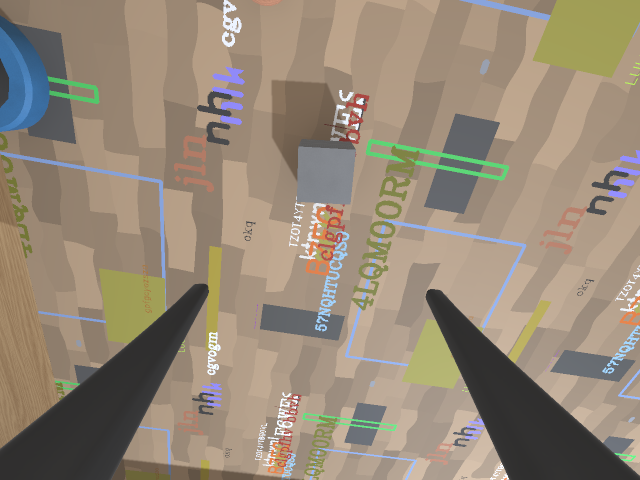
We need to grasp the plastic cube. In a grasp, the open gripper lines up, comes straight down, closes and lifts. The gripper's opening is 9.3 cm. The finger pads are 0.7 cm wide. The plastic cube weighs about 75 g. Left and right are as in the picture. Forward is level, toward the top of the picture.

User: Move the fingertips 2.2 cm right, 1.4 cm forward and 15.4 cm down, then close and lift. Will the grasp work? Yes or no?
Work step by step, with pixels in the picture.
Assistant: Open fingertips: (290, 173) and (400, 176)
Their height above the table: 2.2 cm
Way in: clear.
The fingers overlap it by 2.1 cm from their tips.
Width at the pads: 4.3 cm
Once gripped, the pads press on it head-on.
Weight: about 75 g
Center of mass: (325, 170), 0.3 cm horizontally from the middle of where it's gripped
The pads can hold that.
Answer: Yes

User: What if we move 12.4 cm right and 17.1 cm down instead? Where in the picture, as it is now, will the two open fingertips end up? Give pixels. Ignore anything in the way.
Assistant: (404, 184) and (505, 187)

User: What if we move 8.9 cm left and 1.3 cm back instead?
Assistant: (13, 312) and (222, 317)

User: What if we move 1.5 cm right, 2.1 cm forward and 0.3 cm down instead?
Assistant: (241, 240) and (468, 246)
